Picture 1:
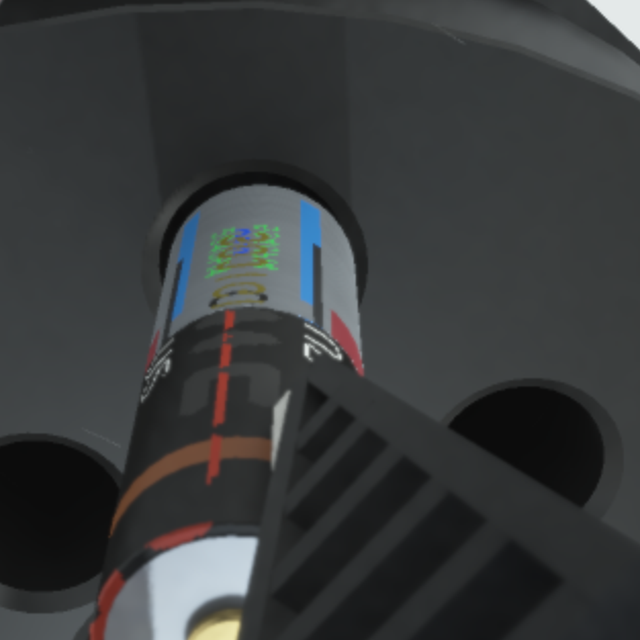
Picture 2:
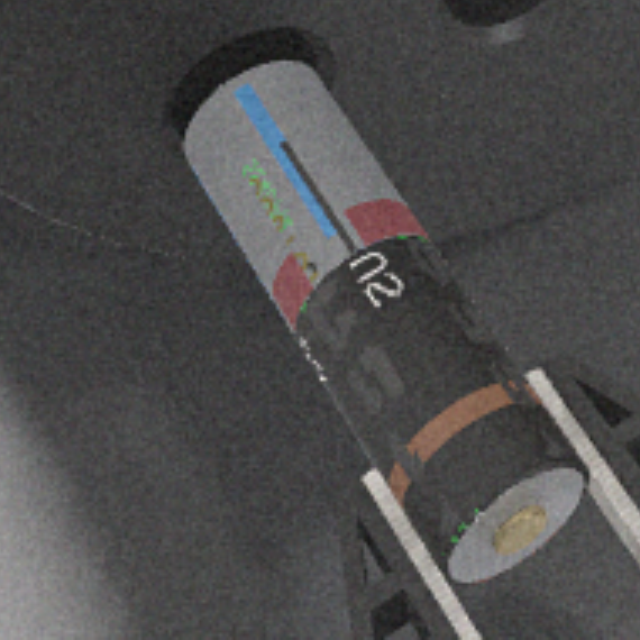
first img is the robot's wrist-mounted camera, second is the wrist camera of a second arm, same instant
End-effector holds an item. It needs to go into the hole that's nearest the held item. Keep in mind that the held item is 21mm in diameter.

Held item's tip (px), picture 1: [261, 273]
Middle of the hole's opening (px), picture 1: [255, 270]
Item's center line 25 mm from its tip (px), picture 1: [255, 371]
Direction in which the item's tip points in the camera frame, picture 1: [0.00, -0.51, 0.86]
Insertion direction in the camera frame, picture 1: [-0.07, -0.48, 0.87]
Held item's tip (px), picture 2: [252, 116]
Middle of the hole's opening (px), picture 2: [250, 97]
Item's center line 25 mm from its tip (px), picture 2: [336, 247]
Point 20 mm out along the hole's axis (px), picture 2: [307, 200]
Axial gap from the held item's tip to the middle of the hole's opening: 3 mm
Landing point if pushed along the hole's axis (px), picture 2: [243, 100]
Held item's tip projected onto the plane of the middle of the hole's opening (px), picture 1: [260, 264]
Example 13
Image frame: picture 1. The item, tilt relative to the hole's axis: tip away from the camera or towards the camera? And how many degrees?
1° towards
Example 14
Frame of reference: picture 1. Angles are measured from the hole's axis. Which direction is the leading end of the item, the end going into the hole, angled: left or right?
right
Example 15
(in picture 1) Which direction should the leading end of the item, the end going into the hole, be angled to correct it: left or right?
left
